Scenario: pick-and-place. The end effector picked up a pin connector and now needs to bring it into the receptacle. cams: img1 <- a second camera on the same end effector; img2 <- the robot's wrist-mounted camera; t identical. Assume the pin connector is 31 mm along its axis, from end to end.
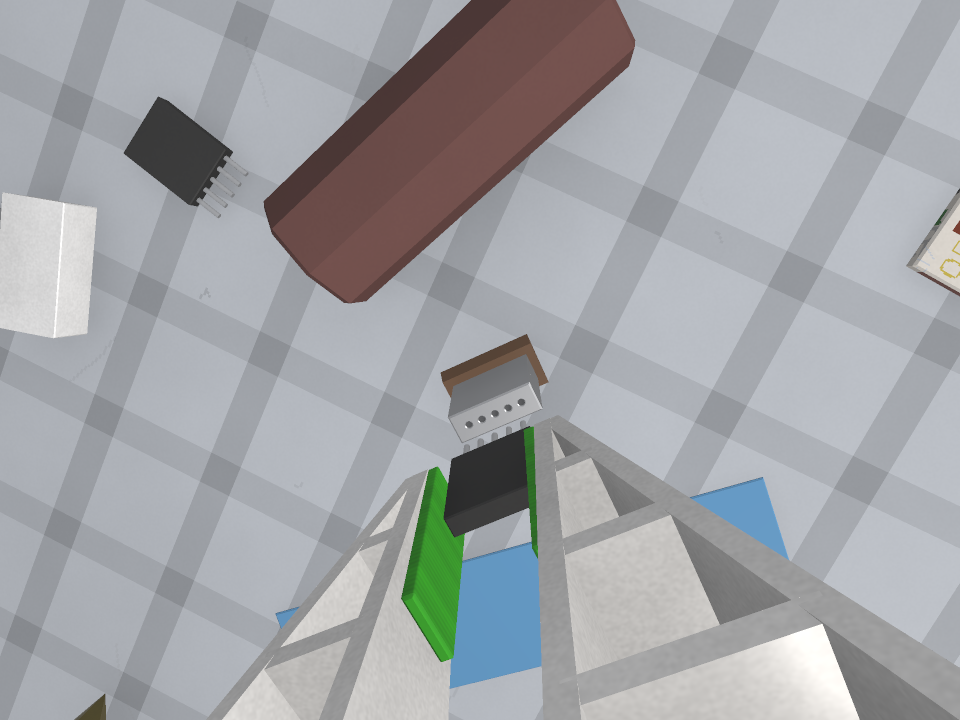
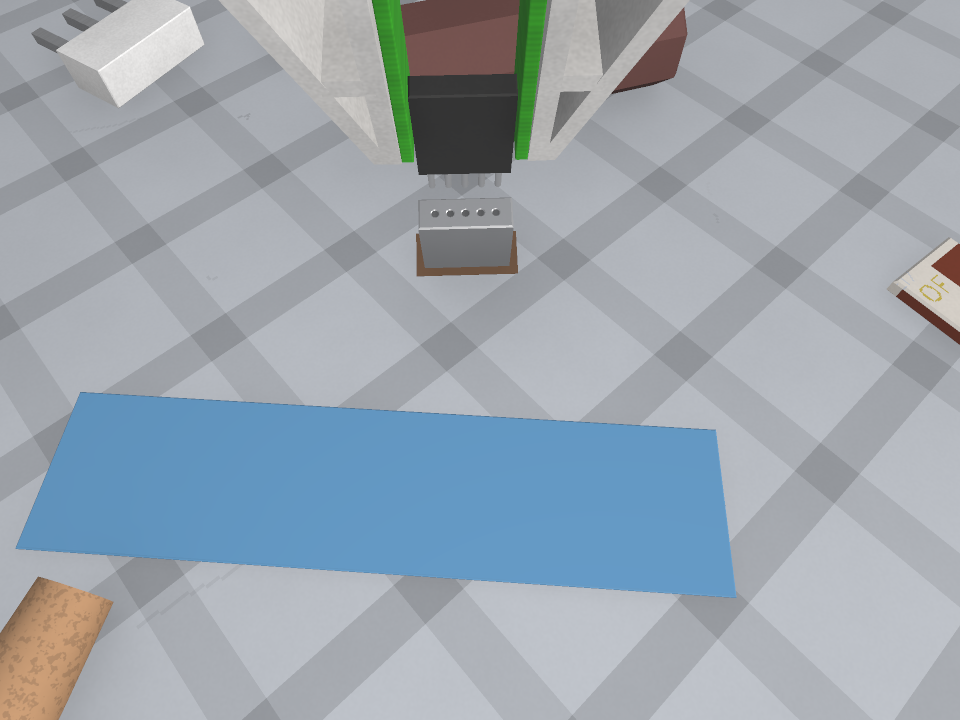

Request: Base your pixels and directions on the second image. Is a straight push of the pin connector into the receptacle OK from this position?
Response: Yes. It's lined up and straight, so guide it straight in.
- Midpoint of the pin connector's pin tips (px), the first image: [494, 435]
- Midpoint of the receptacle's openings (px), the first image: [494, 413]
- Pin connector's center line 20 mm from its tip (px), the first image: [494, 479]
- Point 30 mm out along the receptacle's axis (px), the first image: [493, 475]
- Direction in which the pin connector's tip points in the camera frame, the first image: [0.02, -0.33, 0.94]
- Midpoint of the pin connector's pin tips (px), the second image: [465, 184]
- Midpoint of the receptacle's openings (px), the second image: [465, 212]
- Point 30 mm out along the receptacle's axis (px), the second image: [463, 131]
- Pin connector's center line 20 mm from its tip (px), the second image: [463, 126]
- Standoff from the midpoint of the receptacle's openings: 11.7 mm
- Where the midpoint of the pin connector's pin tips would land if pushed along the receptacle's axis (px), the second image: [465, 212]
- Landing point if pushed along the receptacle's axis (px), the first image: [495, 413]
